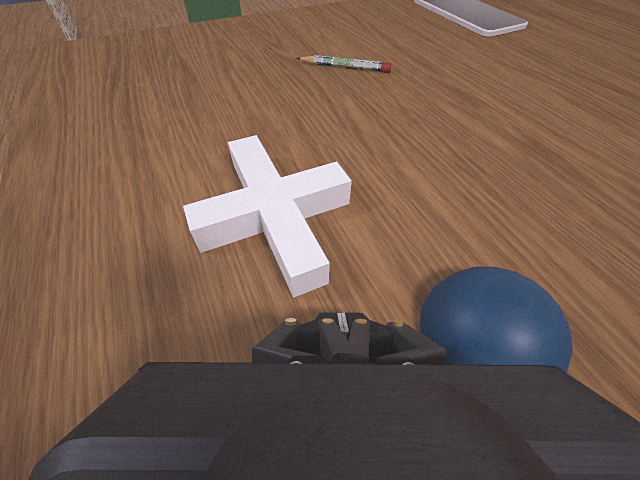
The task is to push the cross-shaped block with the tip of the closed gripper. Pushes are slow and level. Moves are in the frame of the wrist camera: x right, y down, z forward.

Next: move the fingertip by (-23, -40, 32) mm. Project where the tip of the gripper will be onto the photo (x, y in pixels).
(297, 249)

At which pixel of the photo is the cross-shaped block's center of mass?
(272, 204)

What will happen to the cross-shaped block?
It slides along with almost no turn.

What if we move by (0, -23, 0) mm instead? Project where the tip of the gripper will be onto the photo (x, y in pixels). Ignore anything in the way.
(340, 288)
